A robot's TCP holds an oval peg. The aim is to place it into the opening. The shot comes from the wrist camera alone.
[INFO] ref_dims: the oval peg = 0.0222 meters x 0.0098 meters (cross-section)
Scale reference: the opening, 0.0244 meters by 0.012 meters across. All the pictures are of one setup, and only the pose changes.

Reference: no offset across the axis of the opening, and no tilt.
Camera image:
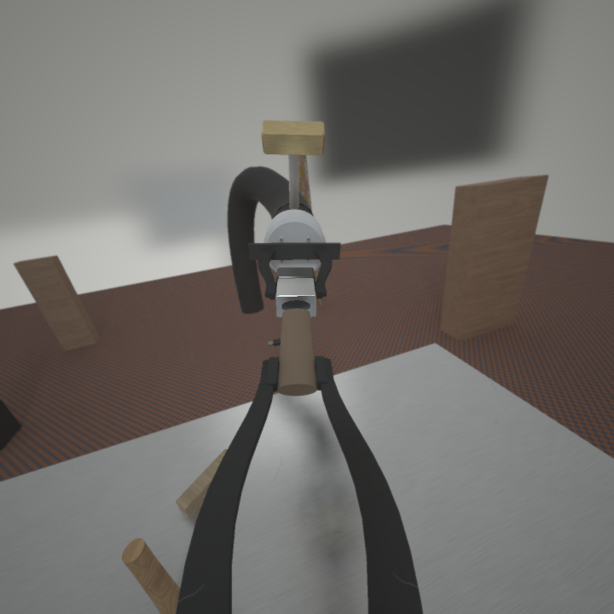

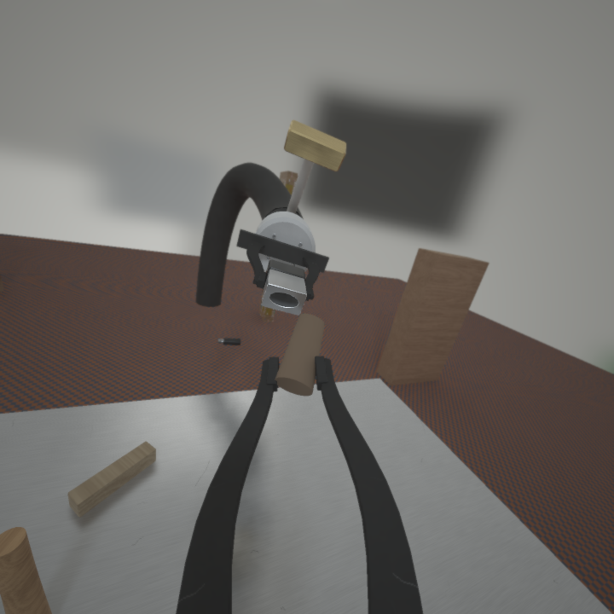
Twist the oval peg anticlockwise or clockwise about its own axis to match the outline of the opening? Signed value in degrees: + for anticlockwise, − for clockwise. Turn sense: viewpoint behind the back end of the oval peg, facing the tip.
+0.1
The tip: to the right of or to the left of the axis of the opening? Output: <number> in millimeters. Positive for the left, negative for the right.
-21
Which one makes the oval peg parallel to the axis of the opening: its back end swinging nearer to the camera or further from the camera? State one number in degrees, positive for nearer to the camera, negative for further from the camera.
-4.0
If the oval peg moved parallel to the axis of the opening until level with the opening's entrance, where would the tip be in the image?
[310, 314]
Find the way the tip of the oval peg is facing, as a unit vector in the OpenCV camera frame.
[0.15, -0.42, 0.89]
